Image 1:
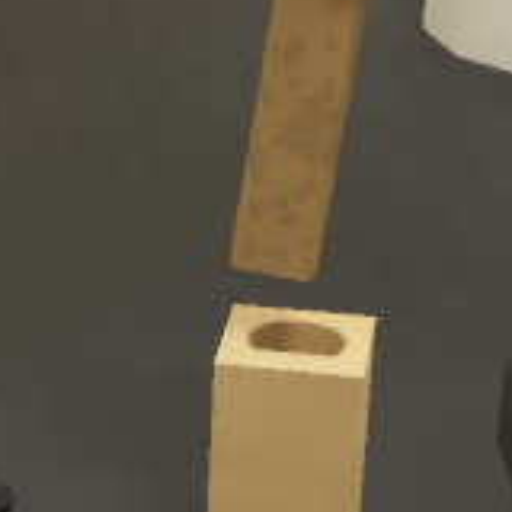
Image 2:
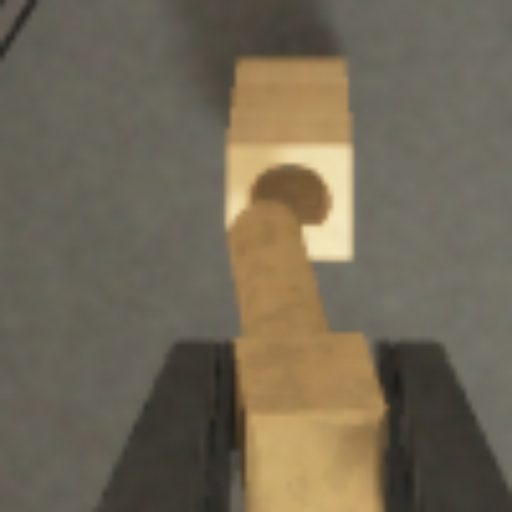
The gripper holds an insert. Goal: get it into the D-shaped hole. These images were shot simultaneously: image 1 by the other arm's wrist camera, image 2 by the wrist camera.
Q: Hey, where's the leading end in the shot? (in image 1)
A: [273, 265]

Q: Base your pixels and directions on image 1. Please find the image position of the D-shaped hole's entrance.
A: [296, 339]

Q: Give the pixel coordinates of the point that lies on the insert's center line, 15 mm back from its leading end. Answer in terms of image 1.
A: [295, 141]

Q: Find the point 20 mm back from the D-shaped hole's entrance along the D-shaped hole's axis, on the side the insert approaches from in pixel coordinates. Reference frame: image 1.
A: [307, 175]

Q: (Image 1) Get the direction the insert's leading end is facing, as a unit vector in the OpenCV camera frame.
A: [-0.11, 0.88, 0.46]

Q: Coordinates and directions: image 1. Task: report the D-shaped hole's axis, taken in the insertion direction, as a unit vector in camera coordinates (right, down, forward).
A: [-0.01, 0.90, 0.44]

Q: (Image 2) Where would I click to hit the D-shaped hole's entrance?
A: [289, 203]

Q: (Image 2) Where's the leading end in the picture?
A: [265, 236]

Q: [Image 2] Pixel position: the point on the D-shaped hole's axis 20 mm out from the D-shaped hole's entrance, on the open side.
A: [288, 264]

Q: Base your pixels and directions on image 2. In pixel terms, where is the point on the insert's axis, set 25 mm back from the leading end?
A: [283, 322]

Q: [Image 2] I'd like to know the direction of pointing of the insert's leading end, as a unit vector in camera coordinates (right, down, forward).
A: [-0.11, -0.47, 0.88]

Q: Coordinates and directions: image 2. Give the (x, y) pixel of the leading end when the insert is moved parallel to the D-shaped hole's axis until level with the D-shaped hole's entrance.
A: [266, 209]

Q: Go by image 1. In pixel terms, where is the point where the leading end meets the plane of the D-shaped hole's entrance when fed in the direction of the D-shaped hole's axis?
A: [268, 340]

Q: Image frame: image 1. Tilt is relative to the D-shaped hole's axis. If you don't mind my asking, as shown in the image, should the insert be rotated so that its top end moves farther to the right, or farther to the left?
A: Its top end should move 6° farther to the left.

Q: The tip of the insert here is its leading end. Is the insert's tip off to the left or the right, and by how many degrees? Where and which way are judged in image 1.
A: The left, 6°
